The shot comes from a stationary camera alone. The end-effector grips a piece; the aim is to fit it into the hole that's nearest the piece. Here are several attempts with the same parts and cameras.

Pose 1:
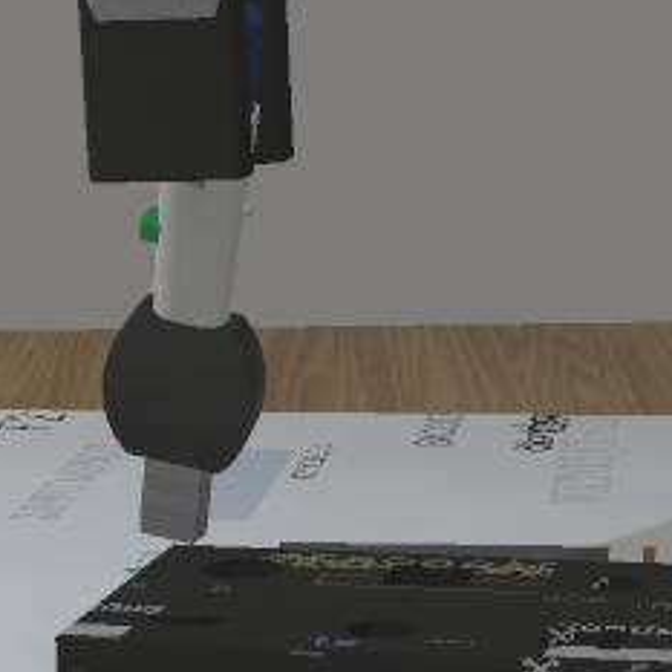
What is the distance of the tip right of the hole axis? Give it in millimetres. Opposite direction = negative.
-2
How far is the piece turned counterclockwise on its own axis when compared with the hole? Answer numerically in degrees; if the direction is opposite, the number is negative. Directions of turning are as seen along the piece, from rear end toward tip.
0
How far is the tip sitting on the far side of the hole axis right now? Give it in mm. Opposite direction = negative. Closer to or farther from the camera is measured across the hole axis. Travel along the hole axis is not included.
1
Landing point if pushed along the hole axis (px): (171, 619)

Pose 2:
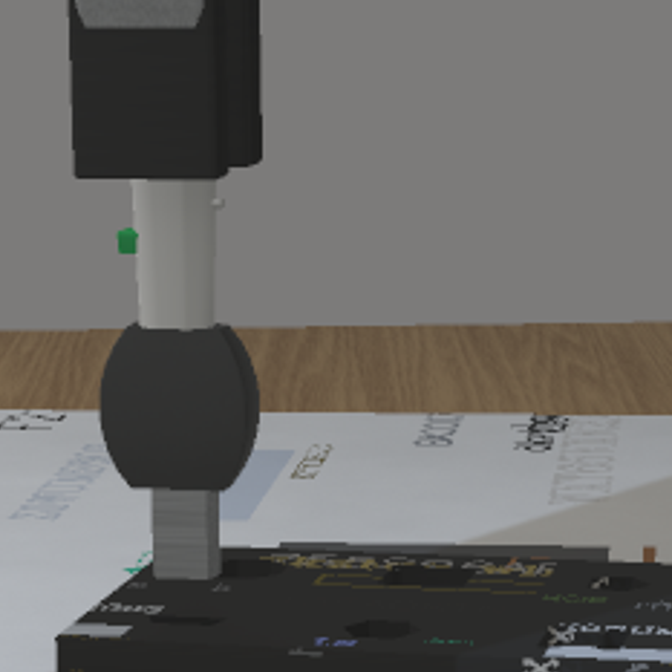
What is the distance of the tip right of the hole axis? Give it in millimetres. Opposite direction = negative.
0
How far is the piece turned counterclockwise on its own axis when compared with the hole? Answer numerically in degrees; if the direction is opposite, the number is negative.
0
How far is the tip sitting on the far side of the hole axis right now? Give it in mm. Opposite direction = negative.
0
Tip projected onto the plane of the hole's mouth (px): (185, 620)

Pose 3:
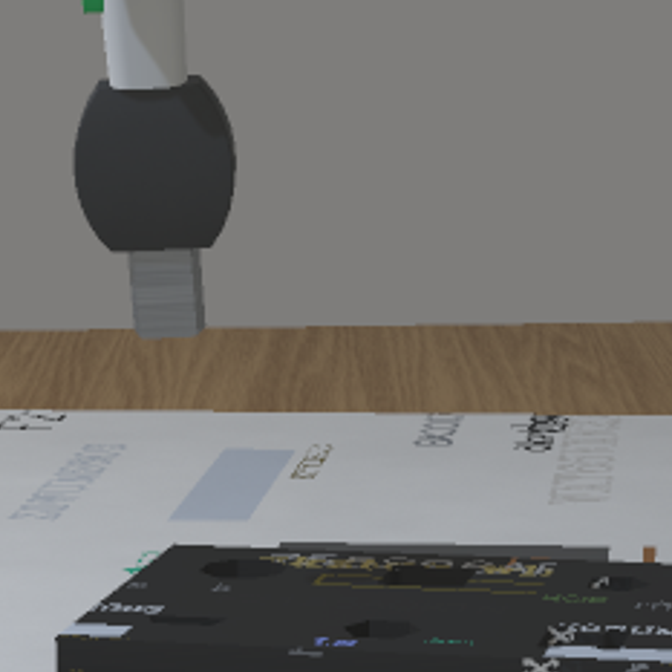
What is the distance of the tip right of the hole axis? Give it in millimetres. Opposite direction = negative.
-1
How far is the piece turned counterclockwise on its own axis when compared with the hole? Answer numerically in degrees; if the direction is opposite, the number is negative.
12
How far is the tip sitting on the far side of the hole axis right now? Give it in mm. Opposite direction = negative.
-2
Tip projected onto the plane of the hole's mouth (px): (177, 624)
